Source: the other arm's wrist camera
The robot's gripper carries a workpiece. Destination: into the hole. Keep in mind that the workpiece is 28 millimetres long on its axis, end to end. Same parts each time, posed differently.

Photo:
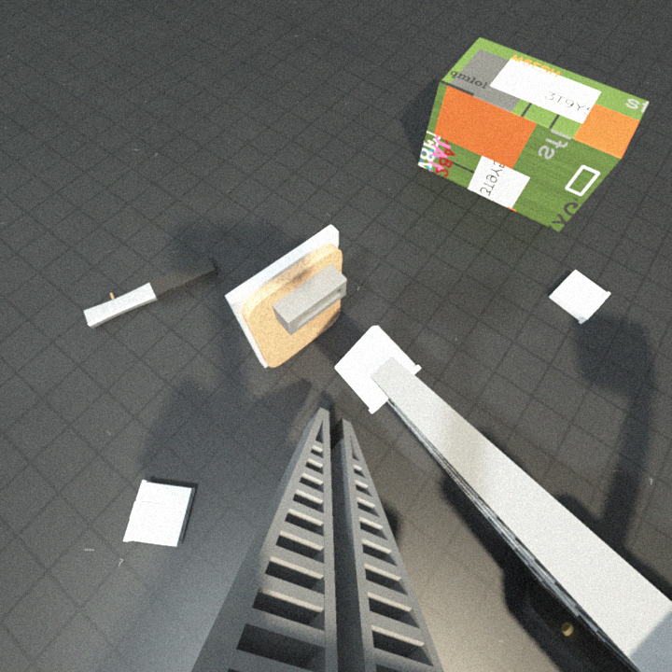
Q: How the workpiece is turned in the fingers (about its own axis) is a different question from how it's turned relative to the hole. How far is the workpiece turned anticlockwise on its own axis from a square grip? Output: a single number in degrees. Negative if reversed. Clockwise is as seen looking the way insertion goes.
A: 28.2
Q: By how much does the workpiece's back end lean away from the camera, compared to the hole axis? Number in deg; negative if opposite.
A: 2.2
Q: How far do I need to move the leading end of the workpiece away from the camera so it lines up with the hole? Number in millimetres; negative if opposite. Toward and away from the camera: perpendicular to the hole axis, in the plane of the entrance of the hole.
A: 0.3
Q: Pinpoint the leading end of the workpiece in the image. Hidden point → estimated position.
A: (355, 346)

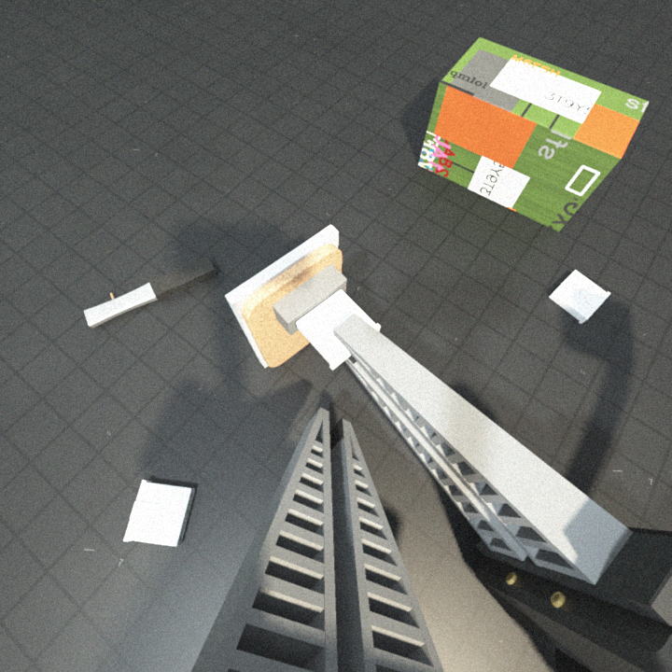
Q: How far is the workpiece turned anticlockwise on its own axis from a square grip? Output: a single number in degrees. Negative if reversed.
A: 0.0
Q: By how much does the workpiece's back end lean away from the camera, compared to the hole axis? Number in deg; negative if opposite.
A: 0.0
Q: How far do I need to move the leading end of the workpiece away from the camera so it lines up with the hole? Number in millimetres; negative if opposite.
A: 0.0
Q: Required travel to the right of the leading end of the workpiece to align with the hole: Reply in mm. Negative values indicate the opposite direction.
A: 0.0
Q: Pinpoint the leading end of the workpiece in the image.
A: (319, 308)

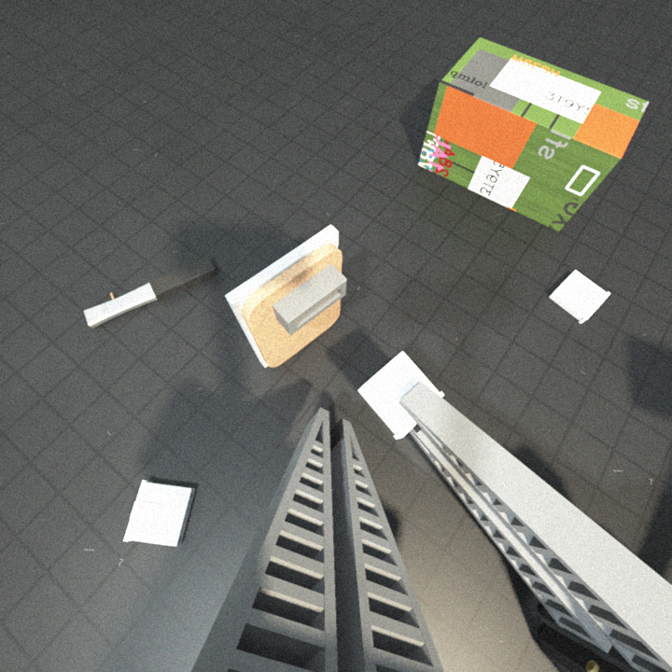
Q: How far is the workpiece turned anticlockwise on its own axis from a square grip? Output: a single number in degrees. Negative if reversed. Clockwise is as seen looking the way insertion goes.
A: -9.7
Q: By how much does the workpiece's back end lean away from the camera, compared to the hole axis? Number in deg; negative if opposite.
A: 9.6
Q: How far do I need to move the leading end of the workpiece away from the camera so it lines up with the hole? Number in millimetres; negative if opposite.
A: -2.1
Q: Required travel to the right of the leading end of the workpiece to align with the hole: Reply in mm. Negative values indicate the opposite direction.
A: -1.0
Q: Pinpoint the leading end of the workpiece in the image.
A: (380, 370)

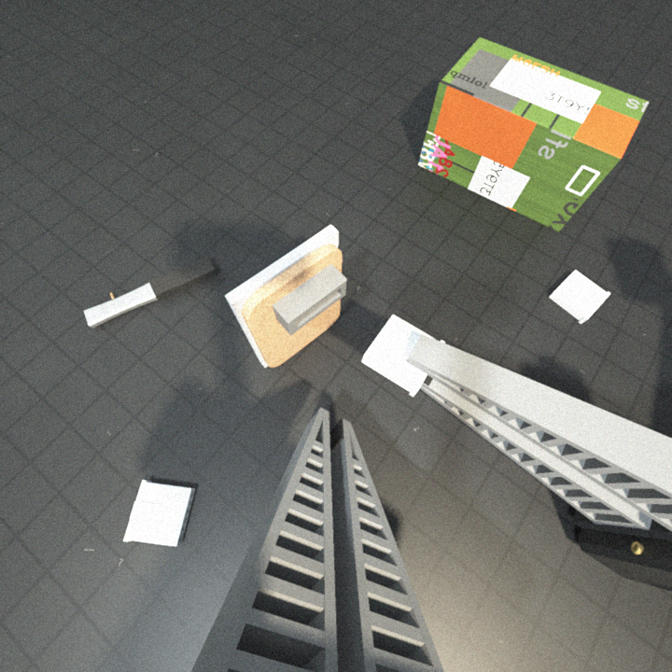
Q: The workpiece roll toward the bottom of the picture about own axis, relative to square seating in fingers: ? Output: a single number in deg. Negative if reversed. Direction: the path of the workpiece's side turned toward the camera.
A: -11.2
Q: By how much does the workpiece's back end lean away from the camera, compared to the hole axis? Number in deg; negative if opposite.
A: 6.5
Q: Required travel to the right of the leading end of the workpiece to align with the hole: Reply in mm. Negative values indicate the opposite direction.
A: -10.4
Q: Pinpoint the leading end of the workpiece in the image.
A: (377, 337)

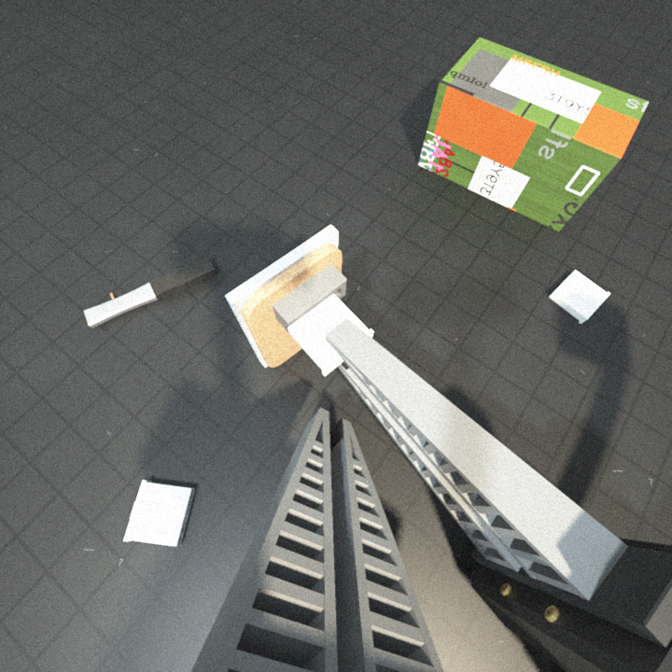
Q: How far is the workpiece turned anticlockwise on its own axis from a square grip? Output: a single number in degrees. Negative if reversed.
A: 0.0
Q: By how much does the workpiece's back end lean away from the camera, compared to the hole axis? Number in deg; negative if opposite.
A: 0.0
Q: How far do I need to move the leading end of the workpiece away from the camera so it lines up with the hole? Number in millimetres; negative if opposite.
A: 2.6
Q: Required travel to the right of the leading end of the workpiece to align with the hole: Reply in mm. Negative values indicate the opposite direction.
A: 4.3
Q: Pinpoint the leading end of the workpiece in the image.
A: (311, 313)

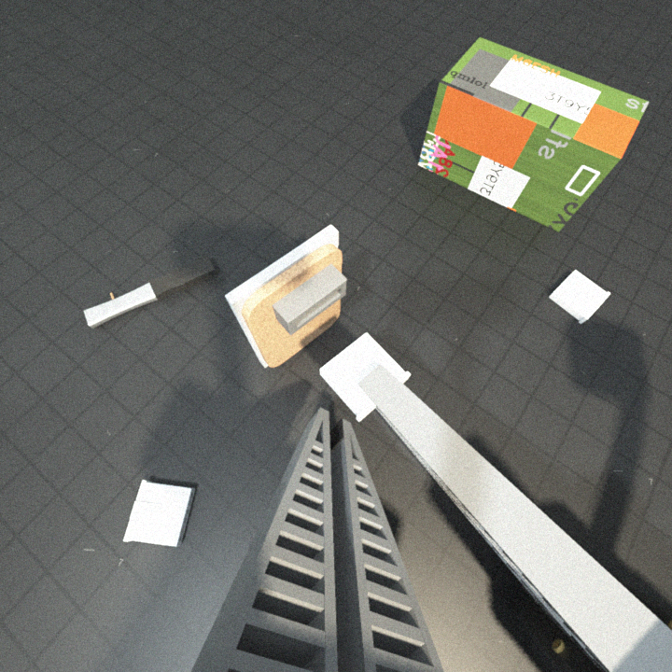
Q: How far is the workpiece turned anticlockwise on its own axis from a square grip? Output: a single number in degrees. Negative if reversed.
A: -12.4
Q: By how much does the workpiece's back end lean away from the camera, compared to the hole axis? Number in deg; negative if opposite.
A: 0.0
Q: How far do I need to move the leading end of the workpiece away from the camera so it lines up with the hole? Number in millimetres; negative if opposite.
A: 4.6
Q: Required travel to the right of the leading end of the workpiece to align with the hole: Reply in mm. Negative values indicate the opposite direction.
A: 6.1
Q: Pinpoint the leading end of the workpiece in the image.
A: (343, 352)

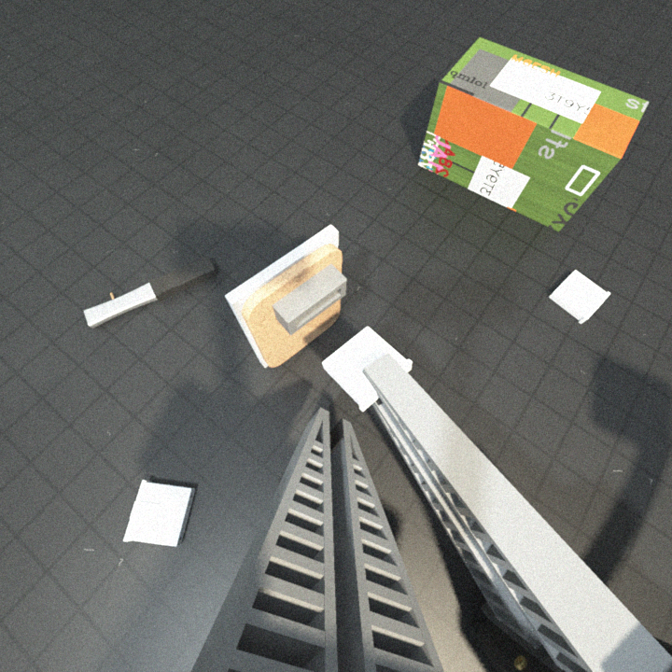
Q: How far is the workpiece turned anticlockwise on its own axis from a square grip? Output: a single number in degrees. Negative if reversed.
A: -0.1
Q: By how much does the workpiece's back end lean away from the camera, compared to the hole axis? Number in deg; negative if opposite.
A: -10.4
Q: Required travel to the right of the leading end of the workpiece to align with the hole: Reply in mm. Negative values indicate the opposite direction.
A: 3.4
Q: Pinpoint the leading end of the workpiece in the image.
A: (345, 347)

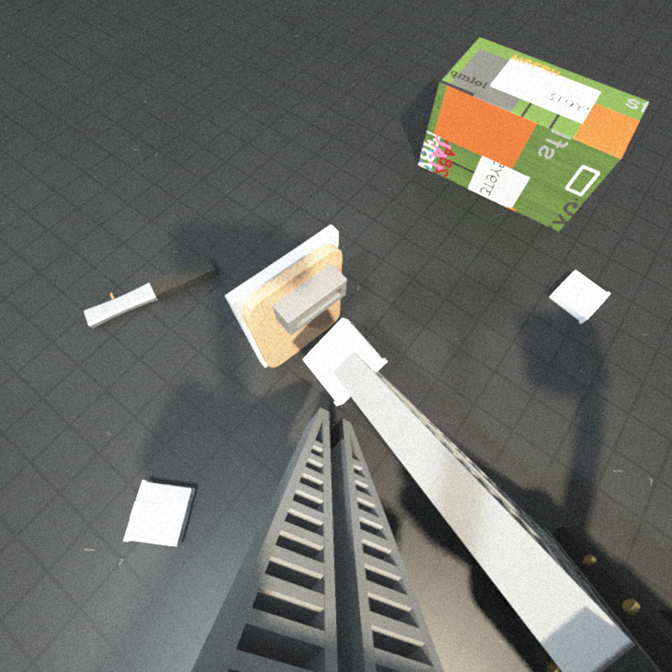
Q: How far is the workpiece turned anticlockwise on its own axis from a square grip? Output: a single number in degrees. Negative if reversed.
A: 10.6
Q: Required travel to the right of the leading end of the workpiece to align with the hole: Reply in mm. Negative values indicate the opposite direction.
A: 8.1
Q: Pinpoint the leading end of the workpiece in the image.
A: (324, 339)
